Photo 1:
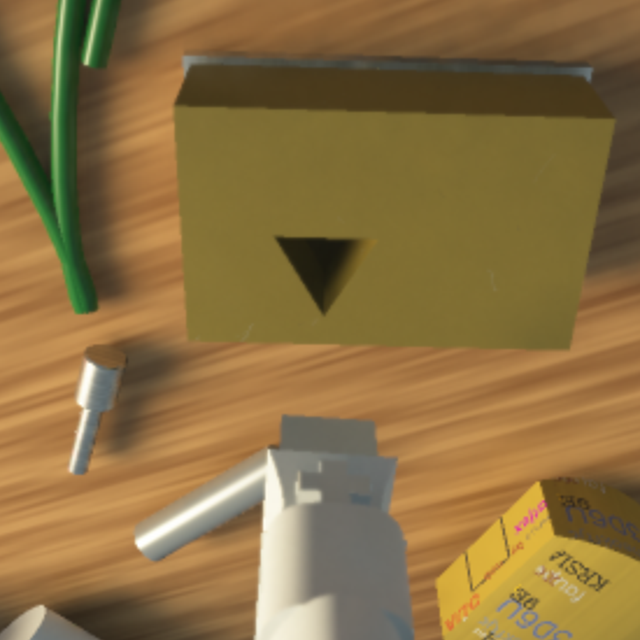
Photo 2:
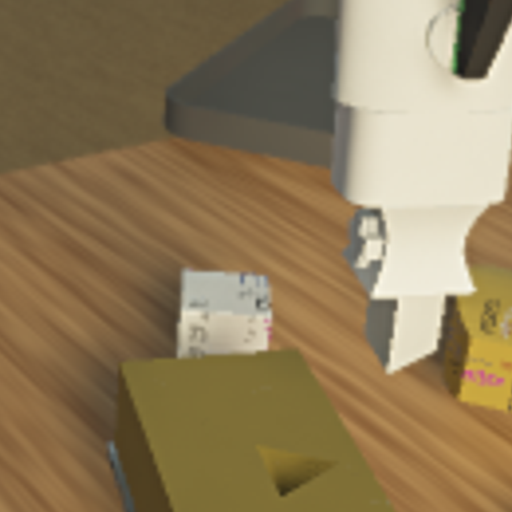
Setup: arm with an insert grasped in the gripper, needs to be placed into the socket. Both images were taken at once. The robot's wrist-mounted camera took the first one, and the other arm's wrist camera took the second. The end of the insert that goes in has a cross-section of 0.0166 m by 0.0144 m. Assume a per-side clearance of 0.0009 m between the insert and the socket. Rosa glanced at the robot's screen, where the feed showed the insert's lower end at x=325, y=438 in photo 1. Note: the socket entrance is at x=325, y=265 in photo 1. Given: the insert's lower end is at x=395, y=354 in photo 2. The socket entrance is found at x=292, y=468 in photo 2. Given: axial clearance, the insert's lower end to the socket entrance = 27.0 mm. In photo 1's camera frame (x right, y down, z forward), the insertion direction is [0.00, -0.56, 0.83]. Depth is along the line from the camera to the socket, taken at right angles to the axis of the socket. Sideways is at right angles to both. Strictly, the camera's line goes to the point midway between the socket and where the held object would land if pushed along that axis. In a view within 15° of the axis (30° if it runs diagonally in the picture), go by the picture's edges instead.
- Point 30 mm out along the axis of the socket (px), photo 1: x=324, y=348
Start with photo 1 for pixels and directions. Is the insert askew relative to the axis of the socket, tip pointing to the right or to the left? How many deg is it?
1° left
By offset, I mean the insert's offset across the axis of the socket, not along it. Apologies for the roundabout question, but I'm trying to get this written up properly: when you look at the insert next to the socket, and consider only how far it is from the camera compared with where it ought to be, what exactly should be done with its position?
Move it closer to the camera
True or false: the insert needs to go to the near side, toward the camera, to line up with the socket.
True
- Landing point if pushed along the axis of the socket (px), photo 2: x=376, y=456
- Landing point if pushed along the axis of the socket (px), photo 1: x=326, y=357
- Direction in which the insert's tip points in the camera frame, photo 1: [-0.01, -0.56, 0.83]
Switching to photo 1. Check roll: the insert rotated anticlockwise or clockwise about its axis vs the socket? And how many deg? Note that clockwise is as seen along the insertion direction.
3° clockwise
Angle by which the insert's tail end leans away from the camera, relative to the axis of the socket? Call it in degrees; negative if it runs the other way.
-1
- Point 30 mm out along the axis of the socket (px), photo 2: x=308, y=351
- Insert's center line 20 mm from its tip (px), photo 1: x=326, y=511
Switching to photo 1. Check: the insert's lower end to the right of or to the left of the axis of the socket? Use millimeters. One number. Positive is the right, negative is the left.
0.3
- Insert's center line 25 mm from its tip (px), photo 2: x=410, y=248
